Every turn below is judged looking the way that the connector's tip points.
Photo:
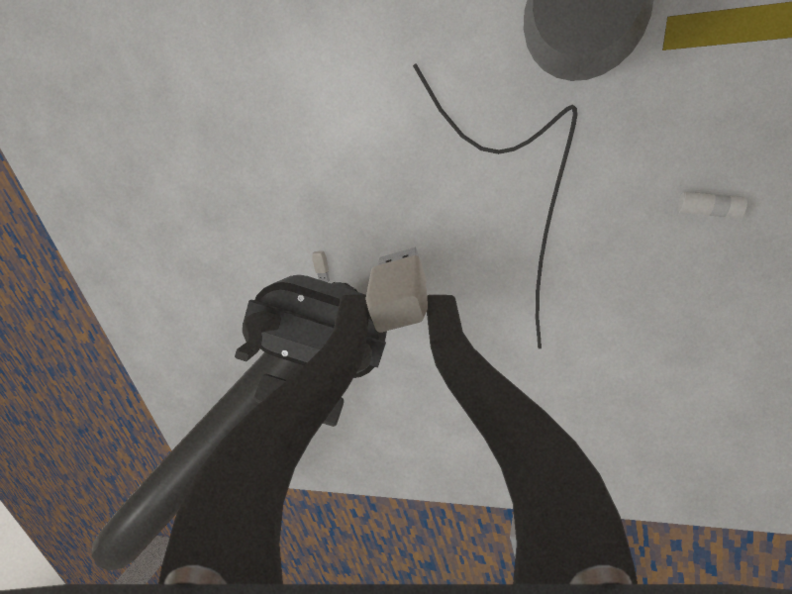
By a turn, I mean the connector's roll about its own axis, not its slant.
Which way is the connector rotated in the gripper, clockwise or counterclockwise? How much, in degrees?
17 degrees counterclockwise
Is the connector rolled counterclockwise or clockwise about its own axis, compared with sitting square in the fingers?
Counterclockwise
